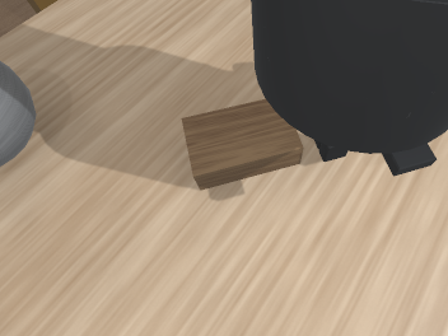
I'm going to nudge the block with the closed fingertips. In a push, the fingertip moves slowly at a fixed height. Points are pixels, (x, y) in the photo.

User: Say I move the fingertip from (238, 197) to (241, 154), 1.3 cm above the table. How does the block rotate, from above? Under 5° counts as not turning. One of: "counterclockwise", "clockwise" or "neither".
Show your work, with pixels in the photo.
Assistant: In the photo, it goes mostly up.
The center of mass is at (242, 141).
The push's line passes through the center of mass.
Pushing up, through the center of mass, slides it with almost no turn.
Answer: neither
